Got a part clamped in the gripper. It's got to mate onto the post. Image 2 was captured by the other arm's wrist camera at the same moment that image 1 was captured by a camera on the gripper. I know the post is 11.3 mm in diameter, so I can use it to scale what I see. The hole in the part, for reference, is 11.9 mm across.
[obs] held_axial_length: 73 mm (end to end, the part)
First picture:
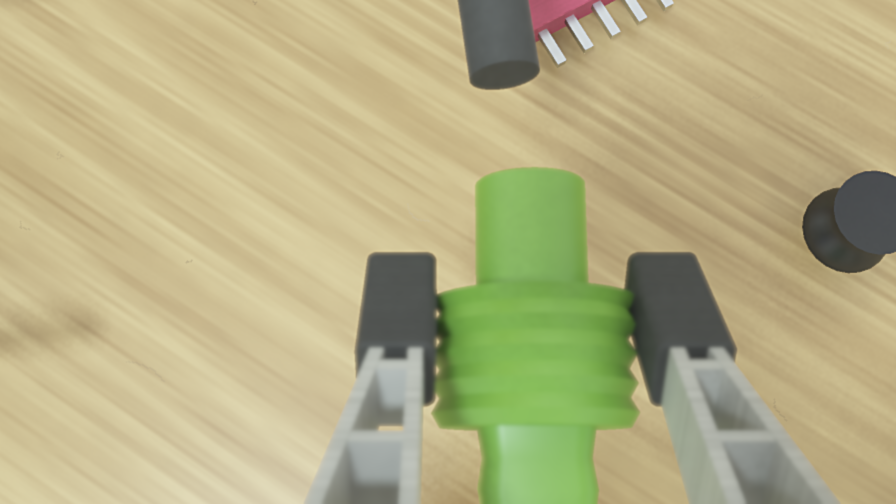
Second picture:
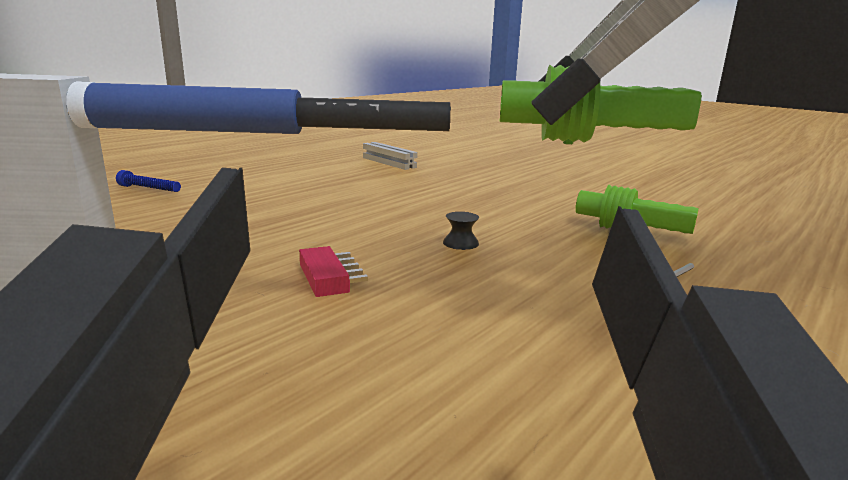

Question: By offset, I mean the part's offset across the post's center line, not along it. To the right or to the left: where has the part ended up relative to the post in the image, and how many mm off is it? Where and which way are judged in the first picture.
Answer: To the right, 1.2 mm
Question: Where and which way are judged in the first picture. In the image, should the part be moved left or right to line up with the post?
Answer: Left
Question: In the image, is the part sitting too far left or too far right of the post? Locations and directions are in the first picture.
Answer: Right
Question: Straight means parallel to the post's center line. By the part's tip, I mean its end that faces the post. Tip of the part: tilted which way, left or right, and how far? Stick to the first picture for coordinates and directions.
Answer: 7° to the right
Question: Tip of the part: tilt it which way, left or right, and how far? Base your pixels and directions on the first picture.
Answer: 7° to the left
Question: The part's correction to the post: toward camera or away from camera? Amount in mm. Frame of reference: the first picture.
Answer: Away from camera, 6.5 mm.
